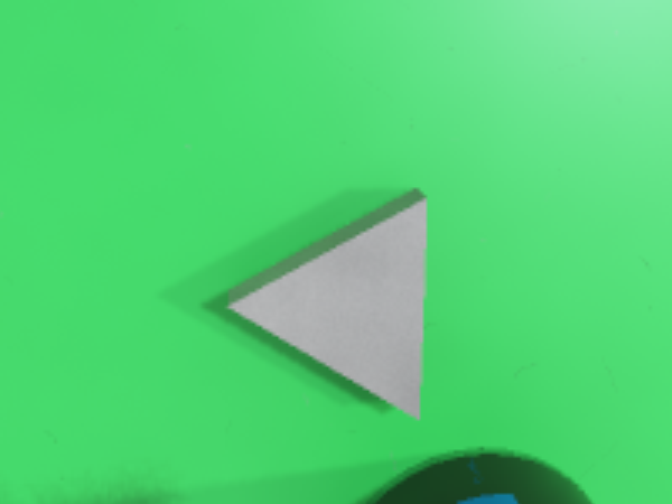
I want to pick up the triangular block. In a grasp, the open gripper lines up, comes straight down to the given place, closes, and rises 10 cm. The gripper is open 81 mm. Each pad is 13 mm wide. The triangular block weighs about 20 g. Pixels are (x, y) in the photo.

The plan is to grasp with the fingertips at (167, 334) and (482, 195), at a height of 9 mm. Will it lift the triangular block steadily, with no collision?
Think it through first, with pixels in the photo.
Way in: clear.
The fingers overlap it by 9 mm from their tips.
Width at the pads: 50 mm
Once gripped, the pads press on it about 10° from head-on.
Weight: about 20 g
Center of mass: (355, 301), 12 mm horizontally from the middle of where it's gripped
The pads can hold that.
Answer: Yes.
